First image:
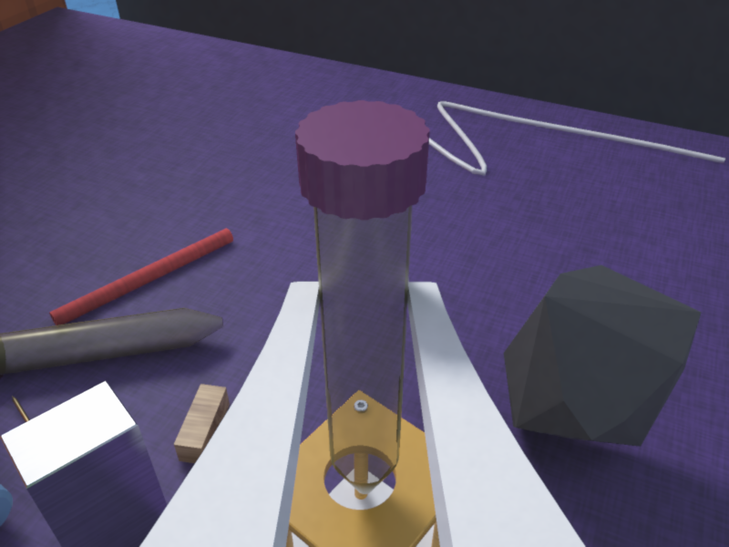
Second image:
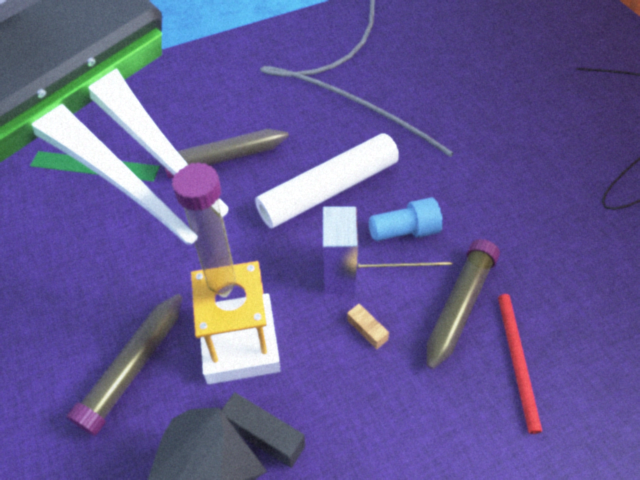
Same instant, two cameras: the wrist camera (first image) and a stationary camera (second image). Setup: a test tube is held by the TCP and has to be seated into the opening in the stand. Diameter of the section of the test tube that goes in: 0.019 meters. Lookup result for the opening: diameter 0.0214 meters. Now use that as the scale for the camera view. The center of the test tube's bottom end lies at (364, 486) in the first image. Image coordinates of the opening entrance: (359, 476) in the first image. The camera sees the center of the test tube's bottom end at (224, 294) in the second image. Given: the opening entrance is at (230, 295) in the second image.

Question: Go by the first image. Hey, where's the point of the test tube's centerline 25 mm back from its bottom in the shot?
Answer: (364, 435)
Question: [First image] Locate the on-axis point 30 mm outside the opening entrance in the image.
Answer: (359, 412)
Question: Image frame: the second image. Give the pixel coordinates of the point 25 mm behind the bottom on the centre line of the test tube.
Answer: (219, 273)
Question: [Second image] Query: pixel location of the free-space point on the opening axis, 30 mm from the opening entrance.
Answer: (223, 271)
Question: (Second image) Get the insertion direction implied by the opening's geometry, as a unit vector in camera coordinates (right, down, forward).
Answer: [0.02, 0.58, 0.82]
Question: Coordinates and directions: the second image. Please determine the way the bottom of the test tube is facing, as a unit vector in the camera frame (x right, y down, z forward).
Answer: [0.01, 0.58, 0.81]
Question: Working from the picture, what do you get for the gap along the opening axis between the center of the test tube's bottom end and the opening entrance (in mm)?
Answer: 0.2
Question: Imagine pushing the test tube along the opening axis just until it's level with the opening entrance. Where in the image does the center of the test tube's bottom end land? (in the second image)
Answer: (224, 294)
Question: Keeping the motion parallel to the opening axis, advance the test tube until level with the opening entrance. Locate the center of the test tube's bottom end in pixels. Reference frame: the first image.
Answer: (364, 487)
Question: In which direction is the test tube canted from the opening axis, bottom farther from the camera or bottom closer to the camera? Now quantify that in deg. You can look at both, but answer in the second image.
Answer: 0.2° closer
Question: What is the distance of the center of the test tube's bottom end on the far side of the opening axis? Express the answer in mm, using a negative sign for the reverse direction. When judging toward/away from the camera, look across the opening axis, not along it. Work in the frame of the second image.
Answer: 2.3
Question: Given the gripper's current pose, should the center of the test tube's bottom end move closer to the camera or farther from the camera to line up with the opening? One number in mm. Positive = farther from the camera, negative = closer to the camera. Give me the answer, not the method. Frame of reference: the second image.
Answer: -2.3
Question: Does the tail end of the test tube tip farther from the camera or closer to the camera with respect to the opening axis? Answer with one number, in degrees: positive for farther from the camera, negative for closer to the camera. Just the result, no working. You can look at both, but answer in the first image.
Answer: 0.0
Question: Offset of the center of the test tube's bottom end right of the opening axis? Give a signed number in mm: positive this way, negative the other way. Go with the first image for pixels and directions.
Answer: 1.4
